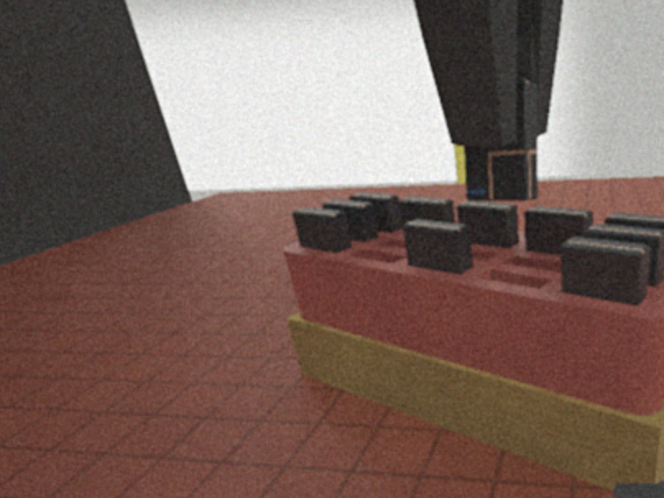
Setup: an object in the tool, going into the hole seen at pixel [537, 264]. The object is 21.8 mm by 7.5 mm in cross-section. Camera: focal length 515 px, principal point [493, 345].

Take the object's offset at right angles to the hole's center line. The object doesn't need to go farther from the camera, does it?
No, it doesn't.

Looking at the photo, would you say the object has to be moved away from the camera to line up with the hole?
No

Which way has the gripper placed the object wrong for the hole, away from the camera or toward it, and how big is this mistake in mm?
Away from the camera, 2.8 mm.

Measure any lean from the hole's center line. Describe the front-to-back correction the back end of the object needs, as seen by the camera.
Leaning toward the camera

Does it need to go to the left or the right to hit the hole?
right
